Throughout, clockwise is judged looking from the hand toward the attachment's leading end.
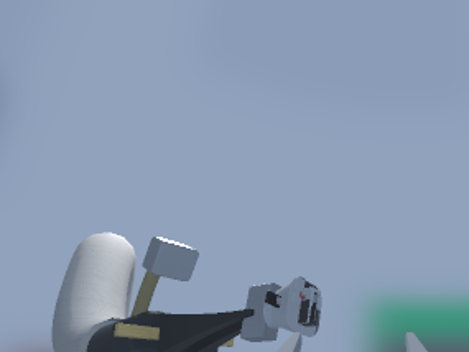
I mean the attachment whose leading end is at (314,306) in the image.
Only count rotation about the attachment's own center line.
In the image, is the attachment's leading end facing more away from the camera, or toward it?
Toward
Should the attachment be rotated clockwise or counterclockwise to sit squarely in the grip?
Clockwise
